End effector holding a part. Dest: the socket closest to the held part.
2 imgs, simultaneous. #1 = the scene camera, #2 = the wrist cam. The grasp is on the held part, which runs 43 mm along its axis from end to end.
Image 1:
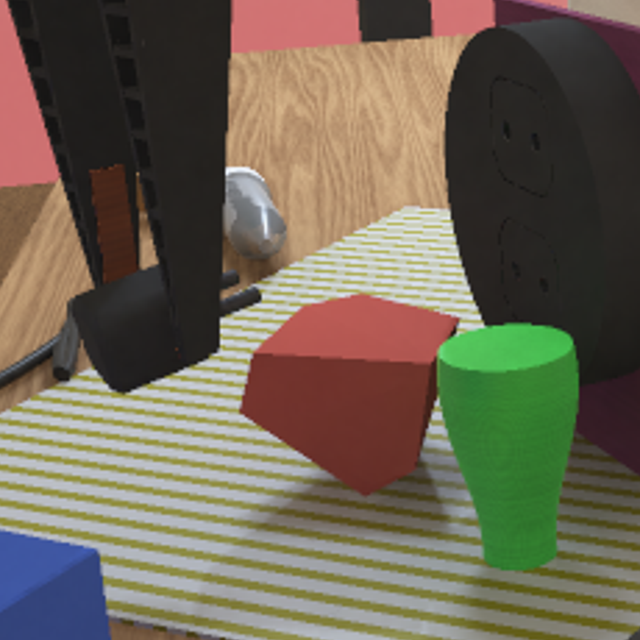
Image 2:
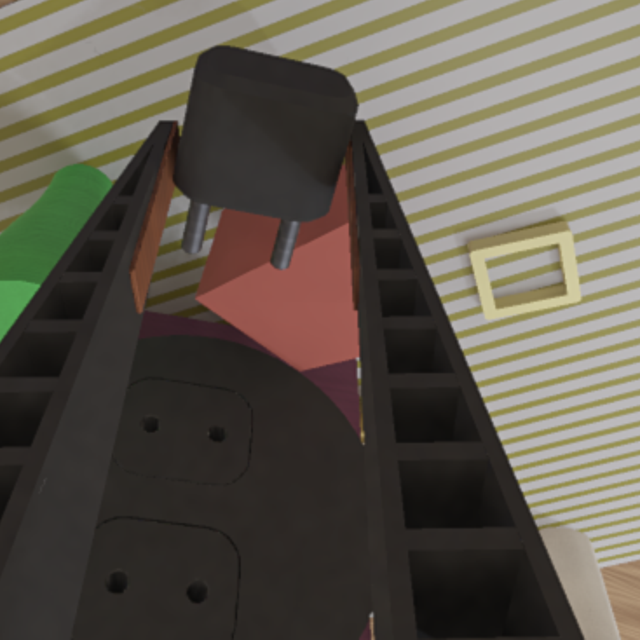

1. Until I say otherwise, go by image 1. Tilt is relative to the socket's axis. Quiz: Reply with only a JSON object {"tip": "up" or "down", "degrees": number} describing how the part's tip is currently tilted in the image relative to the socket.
{"tip": "up", "degrees": 11}
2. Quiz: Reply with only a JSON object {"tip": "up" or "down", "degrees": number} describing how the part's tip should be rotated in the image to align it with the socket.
{"tip": "down", "degrees": 11}
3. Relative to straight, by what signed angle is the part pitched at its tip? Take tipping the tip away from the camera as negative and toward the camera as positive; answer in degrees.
+3°
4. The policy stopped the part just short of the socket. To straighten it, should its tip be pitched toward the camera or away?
Its tip should be pitched away from the camera.
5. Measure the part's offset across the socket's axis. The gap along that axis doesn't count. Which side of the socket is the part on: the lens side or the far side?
the lens side
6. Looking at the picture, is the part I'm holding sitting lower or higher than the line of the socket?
higher
